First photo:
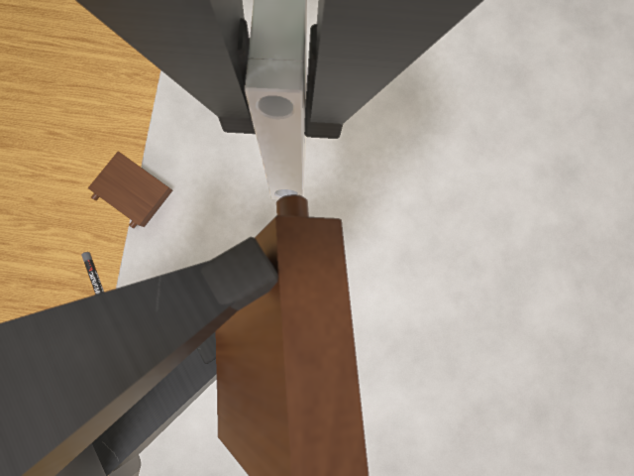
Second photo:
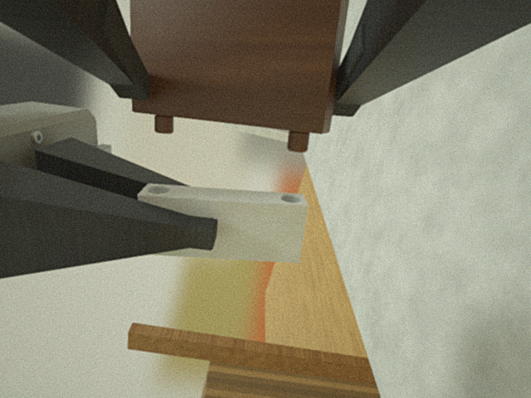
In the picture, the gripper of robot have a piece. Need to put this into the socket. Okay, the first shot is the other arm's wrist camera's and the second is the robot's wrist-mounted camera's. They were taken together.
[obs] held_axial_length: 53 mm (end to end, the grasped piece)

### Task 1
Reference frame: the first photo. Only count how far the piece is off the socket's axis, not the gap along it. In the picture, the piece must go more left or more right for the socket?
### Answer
More right

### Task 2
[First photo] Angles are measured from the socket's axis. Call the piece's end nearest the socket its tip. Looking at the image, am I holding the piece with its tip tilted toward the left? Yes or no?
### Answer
Yes

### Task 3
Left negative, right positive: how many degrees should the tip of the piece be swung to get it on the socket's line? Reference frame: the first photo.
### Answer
7°
